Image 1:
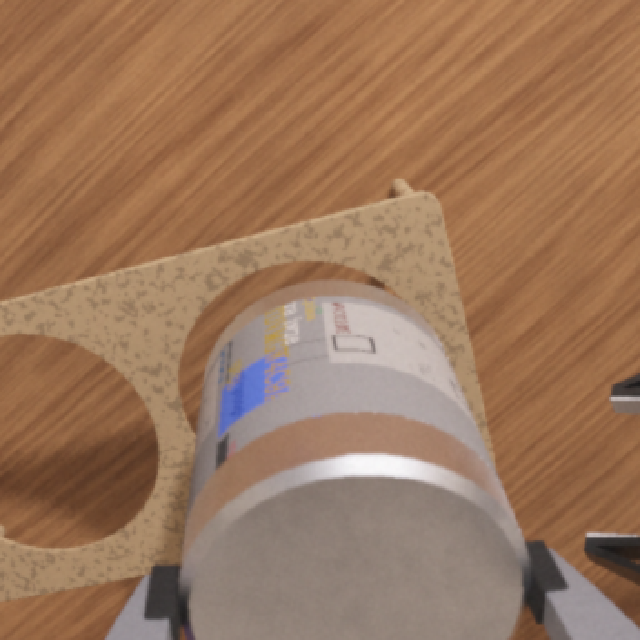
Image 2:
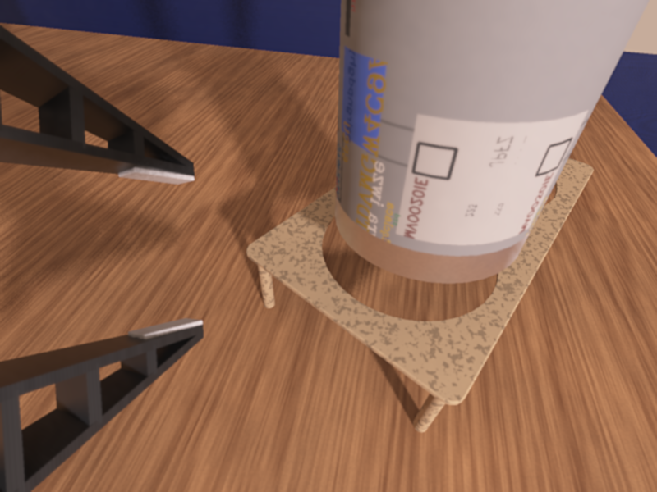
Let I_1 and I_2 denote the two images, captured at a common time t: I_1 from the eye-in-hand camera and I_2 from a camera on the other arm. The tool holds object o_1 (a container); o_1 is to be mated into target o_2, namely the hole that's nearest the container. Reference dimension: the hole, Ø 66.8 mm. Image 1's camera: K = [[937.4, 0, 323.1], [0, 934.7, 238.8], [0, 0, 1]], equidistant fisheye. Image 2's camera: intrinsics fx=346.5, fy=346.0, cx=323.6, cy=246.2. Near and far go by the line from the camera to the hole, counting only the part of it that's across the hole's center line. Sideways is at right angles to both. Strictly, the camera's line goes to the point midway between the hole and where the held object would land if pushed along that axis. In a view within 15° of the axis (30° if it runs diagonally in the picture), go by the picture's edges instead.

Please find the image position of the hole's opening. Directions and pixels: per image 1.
(306, 384)

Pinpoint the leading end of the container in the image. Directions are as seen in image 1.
(327, 392)

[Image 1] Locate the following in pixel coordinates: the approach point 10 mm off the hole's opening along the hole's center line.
(309, 399)

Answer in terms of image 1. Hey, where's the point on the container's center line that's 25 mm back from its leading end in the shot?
(334, 445)

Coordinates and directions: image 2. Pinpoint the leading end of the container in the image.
(423, 221)

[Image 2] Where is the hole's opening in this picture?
(407, 247)

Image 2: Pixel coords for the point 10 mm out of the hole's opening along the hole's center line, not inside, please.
(413, 228)

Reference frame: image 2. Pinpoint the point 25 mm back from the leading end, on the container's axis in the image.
(440, 152)

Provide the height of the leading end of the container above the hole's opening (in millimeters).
19.2

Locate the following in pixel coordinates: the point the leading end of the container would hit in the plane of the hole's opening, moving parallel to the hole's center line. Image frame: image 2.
(411, 260)

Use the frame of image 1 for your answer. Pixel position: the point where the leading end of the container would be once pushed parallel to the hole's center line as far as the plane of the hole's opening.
(321, 363)

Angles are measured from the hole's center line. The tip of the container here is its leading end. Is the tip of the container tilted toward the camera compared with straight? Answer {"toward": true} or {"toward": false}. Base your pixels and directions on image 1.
{"toward": true}

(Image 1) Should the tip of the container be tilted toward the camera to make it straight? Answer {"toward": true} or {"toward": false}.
{"toward": false}

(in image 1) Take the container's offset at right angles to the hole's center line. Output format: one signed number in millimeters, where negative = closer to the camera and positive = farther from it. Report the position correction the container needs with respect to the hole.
5.2

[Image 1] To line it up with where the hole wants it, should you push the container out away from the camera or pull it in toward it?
Push out

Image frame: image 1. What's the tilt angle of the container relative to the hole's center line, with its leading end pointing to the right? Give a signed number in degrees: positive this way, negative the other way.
1

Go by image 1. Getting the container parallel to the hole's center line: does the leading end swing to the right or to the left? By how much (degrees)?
1 degree left

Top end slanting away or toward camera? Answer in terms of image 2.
away

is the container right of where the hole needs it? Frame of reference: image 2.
yes
